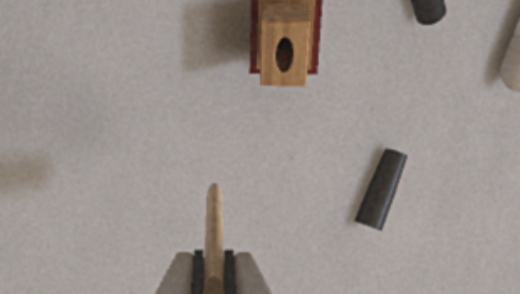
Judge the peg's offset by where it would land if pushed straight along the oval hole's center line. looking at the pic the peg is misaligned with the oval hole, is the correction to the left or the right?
to the right

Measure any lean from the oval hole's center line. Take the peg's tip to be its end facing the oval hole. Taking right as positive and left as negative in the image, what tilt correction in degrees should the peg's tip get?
4°

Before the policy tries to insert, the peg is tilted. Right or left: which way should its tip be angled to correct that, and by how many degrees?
Right, 4 degrees

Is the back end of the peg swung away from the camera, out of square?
No

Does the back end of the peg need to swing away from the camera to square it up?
Yes

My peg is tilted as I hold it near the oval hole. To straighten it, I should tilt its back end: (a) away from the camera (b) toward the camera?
a

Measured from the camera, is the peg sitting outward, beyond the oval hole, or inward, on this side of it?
Outward

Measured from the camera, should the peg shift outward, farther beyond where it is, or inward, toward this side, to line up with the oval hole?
Inward

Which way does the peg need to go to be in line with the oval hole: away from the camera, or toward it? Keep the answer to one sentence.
It needs to go toward the camera.
